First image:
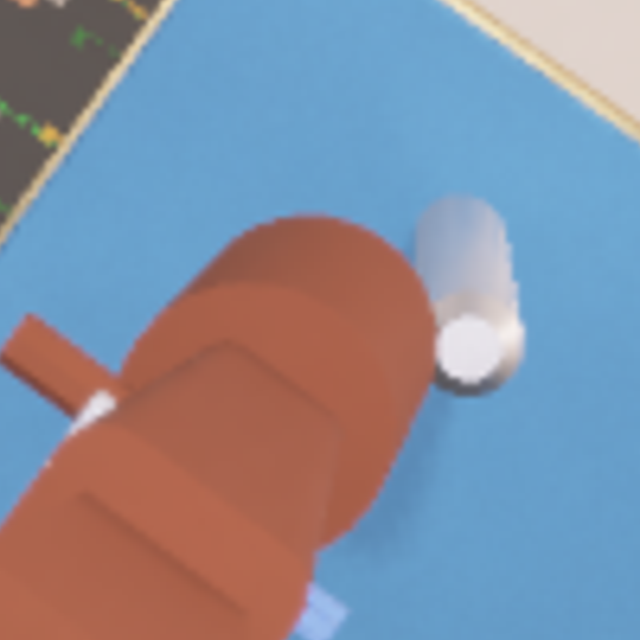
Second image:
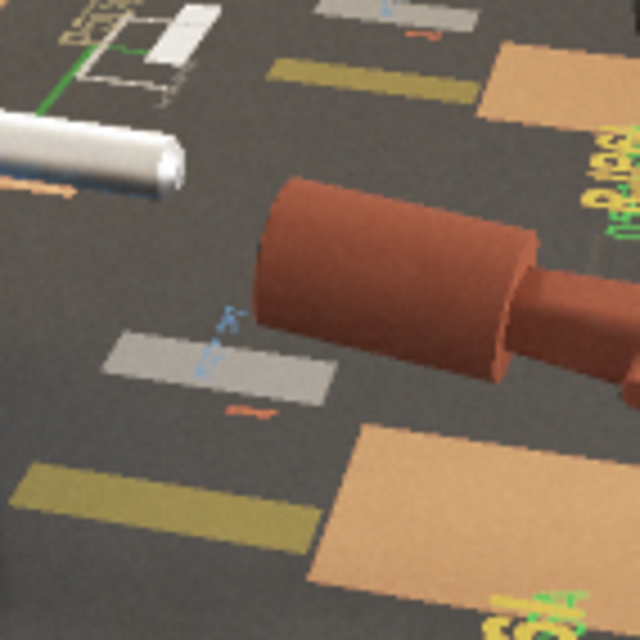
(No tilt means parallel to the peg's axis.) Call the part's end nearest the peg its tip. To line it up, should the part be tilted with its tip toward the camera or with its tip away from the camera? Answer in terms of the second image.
Tilt it 4° with its tip toward the camera.

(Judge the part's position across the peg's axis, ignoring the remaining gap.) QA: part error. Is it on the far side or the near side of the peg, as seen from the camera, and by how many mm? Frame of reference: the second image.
Near side, 8 mm

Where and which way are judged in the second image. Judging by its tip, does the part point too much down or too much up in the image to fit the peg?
up

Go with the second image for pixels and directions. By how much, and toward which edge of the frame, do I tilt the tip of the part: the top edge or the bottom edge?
4° toward the bottom edge

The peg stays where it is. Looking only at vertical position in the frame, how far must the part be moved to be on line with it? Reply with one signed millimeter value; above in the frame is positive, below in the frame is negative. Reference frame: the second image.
+7 mm

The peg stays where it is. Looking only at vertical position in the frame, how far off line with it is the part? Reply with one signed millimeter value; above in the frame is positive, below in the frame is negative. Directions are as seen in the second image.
-7 mm

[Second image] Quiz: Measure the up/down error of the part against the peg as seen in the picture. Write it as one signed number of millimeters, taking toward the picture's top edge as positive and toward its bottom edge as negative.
-7 mm
